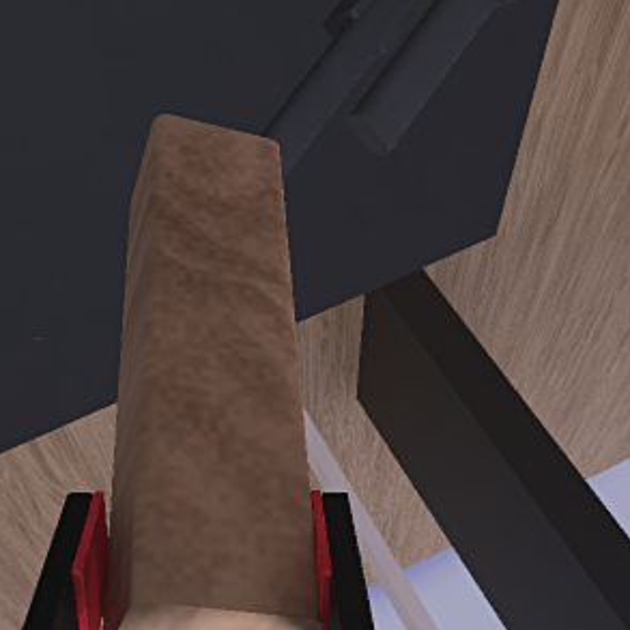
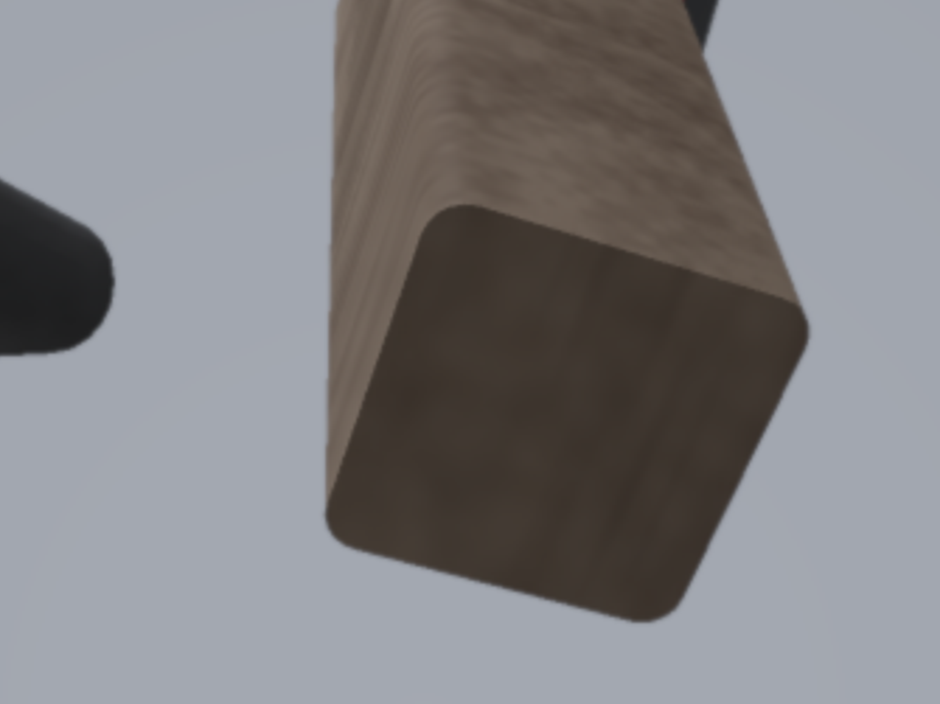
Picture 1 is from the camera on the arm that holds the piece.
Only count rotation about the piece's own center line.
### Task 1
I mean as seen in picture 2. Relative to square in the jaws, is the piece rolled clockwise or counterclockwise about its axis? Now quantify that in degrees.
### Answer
counterclockwise, 18°
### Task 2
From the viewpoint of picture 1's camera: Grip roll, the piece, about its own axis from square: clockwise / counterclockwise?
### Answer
clockwise
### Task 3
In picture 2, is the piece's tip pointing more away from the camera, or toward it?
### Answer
toward
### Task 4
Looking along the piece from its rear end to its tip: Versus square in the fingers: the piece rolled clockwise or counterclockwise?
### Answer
clockwise
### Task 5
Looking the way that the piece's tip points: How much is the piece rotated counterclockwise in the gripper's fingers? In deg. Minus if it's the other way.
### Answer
-18
